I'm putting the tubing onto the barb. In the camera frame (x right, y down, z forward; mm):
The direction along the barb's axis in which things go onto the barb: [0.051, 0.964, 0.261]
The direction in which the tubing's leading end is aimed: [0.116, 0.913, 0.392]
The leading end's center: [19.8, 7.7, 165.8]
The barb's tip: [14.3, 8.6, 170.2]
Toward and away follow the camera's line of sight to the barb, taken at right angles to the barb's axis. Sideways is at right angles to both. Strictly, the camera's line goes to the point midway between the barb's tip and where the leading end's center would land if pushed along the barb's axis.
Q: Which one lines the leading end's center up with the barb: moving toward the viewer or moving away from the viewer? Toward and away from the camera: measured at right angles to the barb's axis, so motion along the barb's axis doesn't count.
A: Away
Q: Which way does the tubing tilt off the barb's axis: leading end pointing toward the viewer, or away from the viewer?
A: Away
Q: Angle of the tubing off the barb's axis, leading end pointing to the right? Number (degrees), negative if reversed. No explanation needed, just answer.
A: 3
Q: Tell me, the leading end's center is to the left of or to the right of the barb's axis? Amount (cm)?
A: 0.60 cm right
